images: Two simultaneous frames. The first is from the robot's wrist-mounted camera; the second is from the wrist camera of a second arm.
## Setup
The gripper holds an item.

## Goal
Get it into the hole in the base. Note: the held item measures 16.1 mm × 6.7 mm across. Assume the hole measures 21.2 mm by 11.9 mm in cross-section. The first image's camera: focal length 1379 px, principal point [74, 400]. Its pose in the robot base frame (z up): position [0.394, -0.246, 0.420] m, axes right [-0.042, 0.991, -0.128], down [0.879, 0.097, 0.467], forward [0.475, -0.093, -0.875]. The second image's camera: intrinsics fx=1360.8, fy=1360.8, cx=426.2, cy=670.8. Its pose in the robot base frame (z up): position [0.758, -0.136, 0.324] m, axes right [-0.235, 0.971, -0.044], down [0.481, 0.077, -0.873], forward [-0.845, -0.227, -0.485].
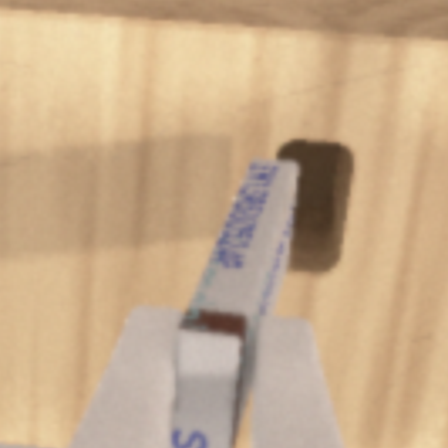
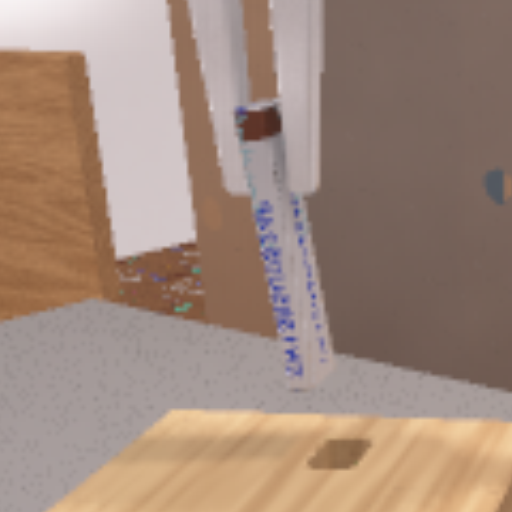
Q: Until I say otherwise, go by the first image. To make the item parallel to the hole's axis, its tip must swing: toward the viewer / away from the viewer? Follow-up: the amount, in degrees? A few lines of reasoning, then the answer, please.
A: If it were straight, the item would be seen about 20° from end-on
It's seen about 20° from end-on
Its back end leans 20 - 20 = 0°
Answer: 0°

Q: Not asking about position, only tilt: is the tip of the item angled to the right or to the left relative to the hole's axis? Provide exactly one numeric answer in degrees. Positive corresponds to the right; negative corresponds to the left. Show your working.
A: Tip at [269, 212]
50 mm back along its center line: [217, 362]
If it were straight, that would be at [268, 369]
The difference has a component of 50.9 px to the left
At about 8.98 px/mm, that's 50.9 / 8.98 = 5.7 mm
Its back end leans asin(5.7 / 50) = 7° that way, so its tip points to the right
Answer: +7

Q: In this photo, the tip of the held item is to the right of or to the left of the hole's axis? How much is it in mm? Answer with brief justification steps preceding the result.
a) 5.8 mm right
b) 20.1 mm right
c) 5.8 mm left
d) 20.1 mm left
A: Tip at [269, 212], hole at [308, 209]
Gap along the axis ≈ 15.7 mm
Pushed straight in, it lands at [270, 177]
Its miss has a component of 37.8 px to the left
Scale that way ≈ 6.57 px/mm
Offset = 37.8 / 6.57 = 5.8 mm
Answer: c

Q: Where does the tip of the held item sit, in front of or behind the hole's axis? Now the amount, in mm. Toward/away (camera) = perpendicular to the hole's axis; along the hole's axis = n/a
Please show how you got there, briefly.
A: The first image: tip at [269, 212], hole at [308, 209]
The second image: tip at [313, 380], hole at [339, 452]
Let g be the gap along the axis, d the offset away from the first image's camera, and s the offset to the right in the first image
s ≈ -5.8 mm
In the first image it looks 0.1 mm out along the axis: 0.34 g + 0.94 d + 0.04 s = 0.1
In the second image it looks 16.9 mm out along the axis: 0.94 g - 0.33 d - 0.06 s = 16.9
Solving: g = 15.7 mm, d = -5.3 mm
Answer: In front, 5.3 mm
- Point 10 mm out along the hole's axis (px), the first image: [310, 232]
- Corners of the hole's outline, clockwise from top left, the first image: [277, 139], [357, 145], [338, 276], [262, 269]
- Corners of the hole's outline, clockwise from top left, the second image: [328, 435], [375, 437], [350, 469], [301, 466]
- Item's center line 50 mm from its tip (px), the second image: [269, 155]
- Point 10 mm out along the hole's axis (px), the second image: [336, 410]
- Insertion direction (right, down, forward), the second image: [0.04, 0.87, 0.49]
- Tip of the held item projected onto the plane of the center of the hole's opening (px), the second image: [319, 444]
